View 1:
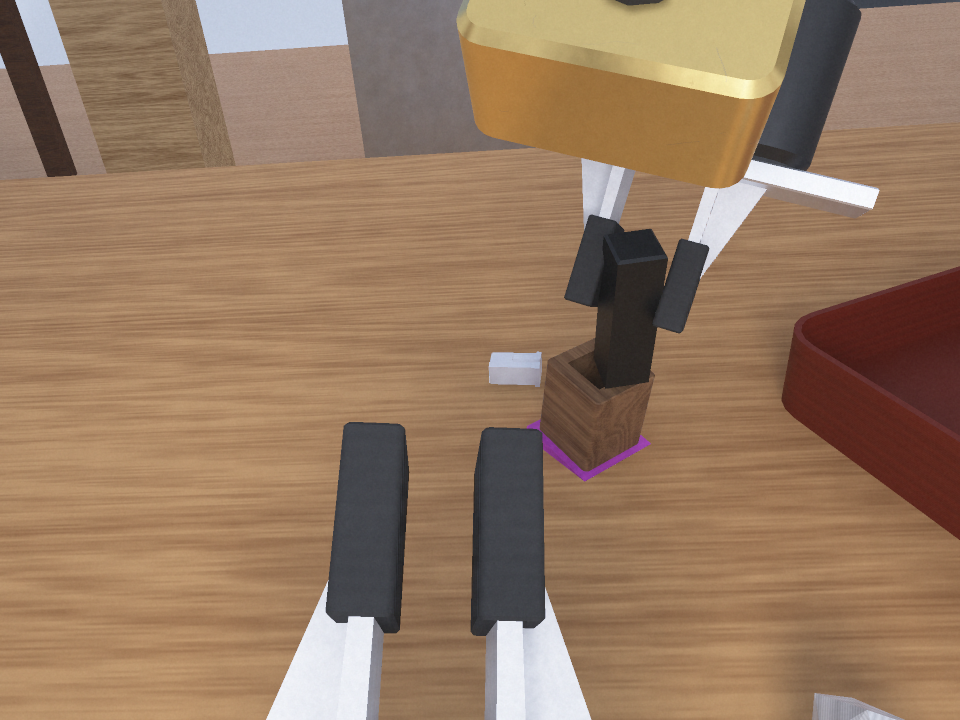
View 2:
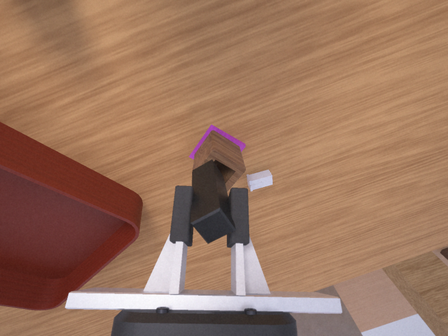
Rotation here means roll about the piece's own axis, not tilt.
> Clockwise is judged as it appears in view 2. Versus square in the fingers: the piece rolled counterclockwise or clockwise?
counterclockwise
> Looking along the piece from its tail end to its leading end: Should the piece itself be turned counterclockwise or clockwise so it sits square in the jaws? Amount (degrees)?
clockwise, 32°
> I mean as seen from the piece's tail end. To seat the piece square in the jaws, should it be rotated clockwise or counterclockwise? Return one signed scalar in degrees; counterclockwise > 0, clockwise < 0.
-32
